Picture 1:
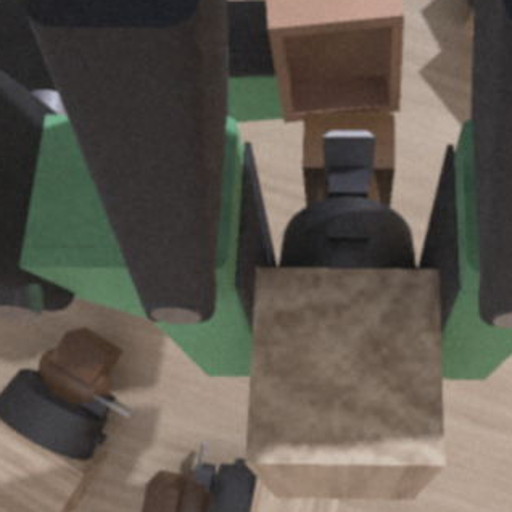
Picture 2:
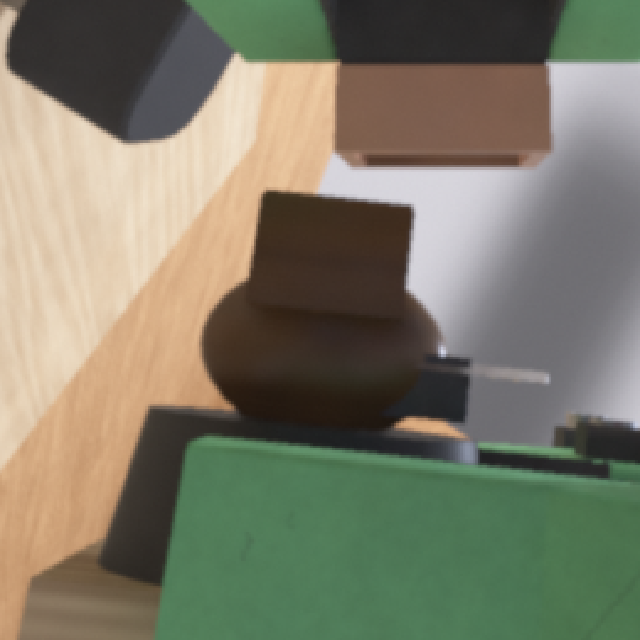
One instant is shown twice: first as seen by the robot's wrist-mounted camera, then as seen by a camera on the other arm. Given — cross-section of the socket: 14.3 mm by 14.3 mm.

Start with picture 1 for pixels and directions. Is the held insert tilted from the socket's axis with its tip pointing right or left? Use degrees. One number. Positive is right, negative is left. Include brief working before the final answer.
Tip at (349, 137)
50 mm back along its center line: (344, 484)
If it were straight, that would be at (388, 474)
The difference has a component of 45.5 px left
At about 8.3 px/mm, that's 45.5 / 8.3 = 5.5 mm
Its back end leans asin(5.5 / 50) = 6° that way, so its tip points right
Answer: 6
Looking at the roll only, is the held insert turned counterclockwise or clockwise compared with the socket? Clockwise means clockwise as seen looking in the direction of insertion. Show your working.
Across its tip, its midline runs from (308, 137) to (389, 138)
Matched to the socket, that would run from (308, 138) to (389, 137)
So it's rolled about 2° clockwise
Answer: clockwise
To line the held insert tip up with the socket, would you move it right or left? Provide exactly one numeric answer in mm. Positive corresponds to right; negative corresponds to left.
-0.3
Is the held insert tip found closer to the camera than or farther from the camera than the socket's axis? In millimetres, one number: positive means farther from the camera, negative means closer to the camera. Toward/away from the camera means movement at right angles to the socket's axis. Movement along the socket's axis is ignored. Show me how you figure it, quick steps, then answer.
Picture 1: tip at (349, 137), socket at (339, 73)
Picture 2: tip at (342, 207), socket at (443, 160)
Let g be the gap along the axis, d the offset away from picture 1's camera, and s the offset to the right in picture 1
s ≈ 0.3 mm
In picture 1 it looks 8.9 mm out along the axis: 0.71 g + 0.71 d = 8.9
In picture 2 it looks -8.7 mm across the axis (right is positive): -1.0 d + 0.04 s = -8.7
Solving: g = 3.8 mm, d = 8.7 mm
Answer: 8.7
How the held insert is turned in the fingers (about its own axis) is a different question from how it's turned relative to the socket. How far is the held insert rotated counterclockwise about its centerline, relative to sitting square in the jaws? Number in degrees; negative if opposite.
0
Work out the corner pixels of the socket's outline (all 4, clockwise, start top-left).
(281, 37), (392, 26), (389, 105), (293, 115)
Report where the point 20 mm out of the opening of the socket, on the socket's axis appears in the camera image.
(353, 192)
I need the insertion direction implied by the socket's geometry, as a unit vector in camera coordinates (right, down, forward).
[-0.09, -0.91, 0.42]
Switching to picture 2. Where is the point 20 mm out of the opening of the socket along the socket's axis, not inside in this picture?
(443, 406)
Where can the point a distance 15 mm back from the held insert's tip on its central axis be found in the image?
(317, 392)
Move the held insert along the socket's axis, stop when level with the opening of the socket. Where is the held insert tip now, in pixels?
(343, 161)
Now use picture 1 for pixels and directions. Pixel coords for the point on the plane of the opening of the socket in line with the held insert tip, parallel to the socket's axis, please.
(346, 117)
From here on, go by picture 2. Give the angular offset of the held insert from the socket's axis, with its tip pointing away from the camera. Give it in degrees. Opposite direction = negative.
6
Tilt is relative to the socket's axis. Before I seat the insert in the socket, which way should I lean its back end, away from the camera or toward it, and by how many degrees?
Away from the camera, by 6 degrees.
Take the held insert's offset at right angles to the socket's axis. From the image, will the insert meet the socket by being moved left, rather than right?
No
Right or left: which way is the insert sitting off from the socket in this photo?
left
